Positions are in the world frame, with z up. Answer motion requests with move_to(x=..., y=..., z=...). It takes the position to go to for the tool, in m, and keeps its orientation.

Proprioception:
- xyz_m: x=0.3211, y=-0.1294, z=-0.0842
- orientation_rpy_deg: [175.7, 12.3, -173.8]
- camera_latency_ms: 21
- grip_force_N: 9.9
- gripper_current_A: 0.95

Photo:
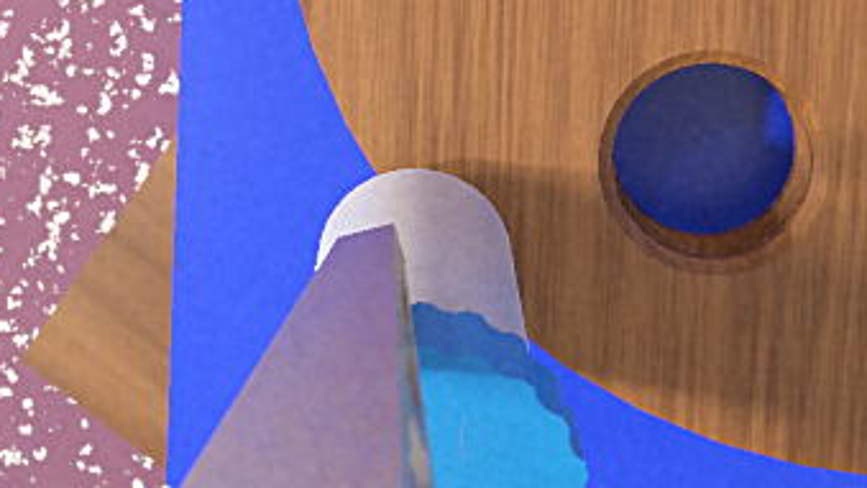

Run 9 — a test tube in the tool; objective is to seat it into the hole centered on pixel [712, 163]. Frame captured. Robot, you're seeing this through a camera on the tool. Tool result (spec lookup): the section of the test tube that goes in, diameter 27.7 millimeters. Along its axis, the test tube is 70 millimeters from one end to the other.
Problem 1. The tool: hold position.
move_to(x=0.3211, y=-0.1294, z=-0.0842)
